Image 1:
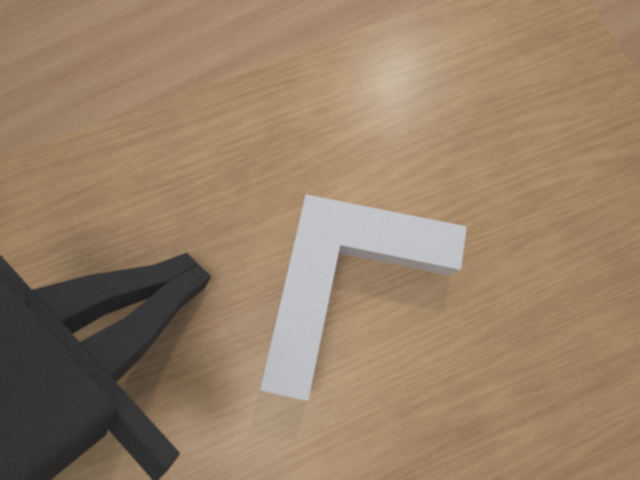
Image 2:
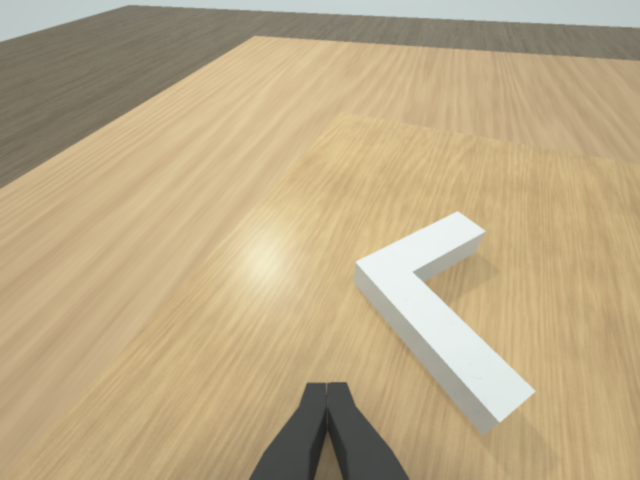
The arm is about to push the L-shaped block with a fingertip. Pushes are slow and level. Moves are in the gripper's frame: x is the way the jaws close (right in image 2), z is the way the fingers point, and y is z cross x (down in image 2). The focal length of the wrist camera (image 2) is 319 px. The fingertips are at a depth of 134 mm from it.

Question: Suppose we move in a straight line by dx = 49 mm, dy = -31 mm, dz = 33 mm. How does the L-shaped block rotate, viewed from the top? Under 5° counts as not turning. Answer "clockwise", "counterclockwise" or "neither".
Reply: neither

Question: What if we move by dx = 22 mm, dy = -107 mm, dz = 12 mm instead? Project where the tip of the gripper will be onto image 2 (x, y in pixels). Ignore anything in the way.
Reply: [372, 142]

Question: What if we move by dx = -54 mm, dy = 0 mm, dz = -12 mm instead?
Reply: [187, 412]

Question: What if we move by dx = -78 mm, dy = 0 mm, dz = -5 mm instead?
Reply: [136, 402]

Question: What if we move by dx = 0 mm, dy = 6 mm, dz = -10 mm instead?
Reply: [327, 423]

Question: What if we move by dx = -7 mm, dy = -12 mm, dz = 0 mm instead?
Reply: [310, 366]
